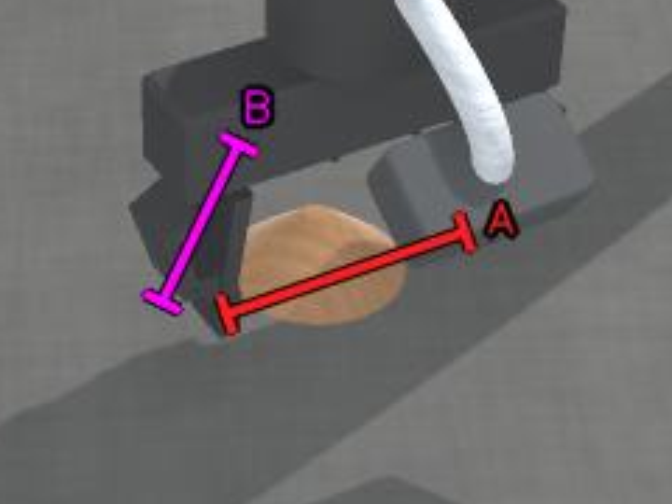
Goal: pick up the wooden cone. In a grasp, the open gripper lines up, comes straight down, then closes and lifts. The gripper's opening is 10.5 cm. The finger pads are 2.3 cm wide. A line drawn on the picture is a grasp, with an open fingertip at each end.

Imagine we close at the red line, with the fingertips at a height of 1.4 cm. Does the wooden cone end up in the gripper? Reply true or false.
false
